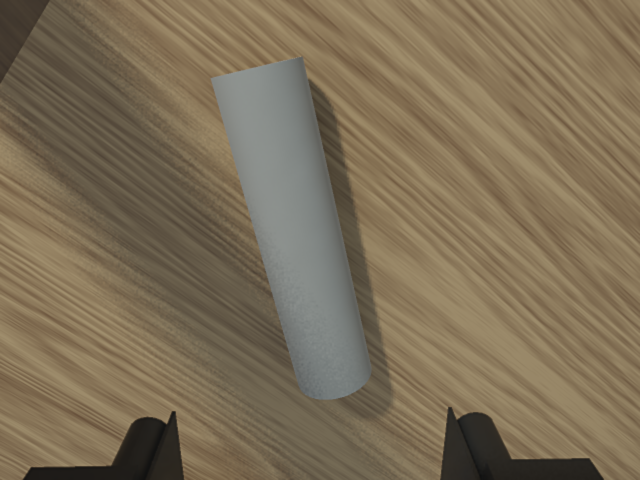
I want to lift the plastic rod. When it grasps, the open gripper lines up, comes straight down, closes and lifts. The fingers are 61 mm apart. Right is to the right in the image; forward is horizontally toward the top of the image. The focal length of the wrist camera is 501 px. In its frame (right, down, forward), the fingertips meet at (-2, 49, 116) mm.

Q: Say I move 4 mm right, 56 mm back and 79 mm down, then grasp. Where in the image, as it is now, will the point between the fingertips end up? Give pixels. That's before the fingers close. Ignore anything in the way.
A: (321, 415)

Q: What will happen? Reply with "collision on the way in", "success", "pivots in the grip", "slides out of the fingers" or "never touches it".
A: never touches it
